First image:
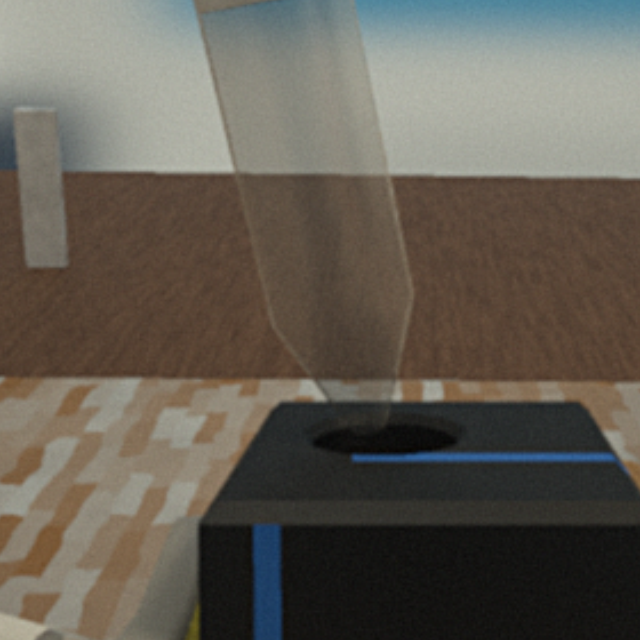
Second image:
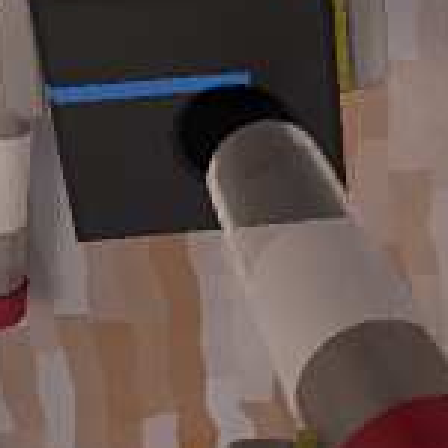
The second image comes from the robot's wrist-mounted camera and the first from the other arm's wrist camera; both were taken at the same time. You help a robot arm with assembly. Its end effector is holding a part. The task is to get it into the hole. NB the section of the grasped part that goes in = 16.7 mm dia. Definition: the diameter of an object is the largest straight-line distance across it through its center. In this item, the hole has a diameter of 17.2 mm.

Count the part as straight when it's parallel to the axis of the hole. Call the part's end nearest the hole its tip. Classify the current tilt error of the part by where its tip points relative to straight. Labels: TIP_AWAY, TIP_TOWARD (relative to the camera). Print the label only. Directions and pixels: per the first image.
TIP_AWAY
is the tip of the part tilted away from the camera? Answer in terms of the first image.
yes
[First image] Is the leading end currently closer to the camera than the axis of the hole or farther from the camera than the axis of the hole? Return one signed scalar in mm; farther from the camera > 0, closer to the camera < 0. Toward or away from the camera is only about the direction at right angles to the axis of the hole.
0.6
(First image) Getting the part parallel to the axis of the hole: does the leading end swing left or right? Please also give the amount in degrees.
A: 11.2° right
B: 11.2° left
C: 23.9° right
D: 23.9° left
B
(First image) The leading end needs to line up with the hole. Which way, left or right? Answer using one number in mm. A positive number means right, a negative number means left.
1.9
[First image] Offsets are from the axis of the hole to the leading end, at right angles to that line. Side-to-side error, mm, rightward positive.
-1.9 mm
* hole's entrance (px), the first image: (385, 432)
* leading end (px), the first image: (369, 426)
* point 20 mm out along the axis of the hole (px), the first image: (384, 264)
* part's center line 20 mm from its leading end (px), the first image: (334, 267)
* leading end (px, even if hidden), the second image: (248, 141)
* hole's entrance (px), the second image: (235, 138)
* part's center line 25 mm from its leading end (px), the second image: (279, 203)
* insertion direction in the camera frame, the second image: [-0.11, -0.49, 0.87]
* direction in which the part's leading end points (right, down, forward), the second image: [-0.28, -0.30, 0.91]
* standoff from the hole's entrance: 0.6 mm
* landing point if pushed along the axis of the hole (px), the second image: (248, 139)
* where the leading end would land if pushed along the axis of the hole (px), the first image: (369, 431)
